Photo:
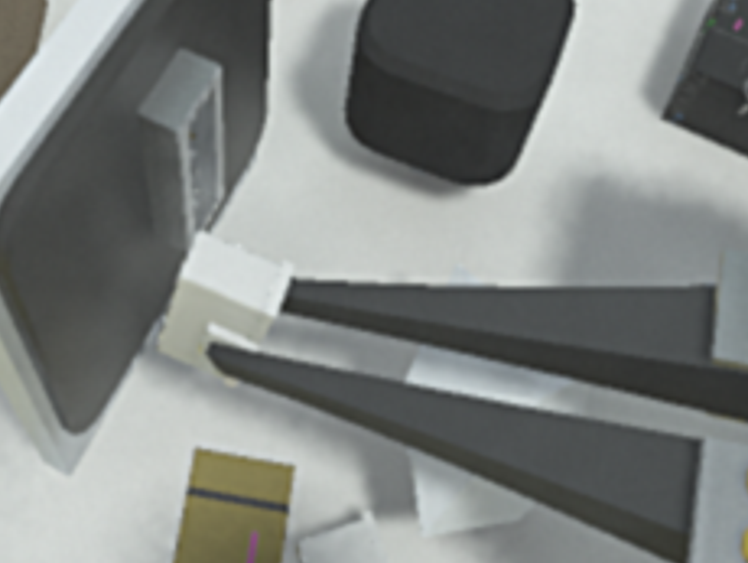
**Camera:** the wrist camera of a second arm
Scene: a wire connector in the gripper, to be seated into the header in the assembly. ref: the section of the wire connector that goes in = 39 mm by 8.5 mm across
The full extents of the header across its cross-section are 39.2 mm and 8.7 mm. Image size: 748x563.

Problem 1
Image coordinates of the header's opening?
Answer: [204, 167]

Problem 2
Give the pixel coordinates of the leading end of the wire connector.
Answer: [175, 293]

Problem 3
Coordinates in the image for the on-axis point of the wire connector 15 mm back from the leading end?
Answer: [257, 329]

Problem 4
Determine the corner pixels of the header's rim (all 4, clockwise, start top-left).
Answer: [214, 85], [218, 200], [195, 238], [187, 128]

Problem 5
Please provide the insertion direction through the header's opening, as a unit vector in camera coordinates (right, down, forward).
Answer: [-0.88, -0.38, 0.27]

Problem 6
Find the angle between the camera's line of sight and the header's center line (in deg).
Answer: 76 degrees

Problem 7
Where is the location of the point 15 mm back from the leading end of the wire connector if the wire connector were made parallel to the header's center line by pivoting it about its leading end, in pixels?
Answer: [254, 334]

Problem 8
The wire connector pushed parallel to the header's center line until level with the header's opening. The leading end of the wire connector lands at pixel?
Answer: [157, 284]

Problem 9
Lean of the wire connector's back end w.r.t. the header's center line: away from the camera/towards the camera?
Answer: Away

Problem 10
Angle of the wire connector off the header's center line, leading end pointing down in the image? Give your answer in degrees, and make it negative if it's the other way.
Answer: 3

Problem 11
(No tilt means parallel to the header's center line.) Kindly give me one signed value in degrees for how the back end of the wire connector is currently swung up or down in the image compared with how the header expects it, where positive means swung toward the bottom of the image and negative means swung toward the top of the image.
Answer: -3°
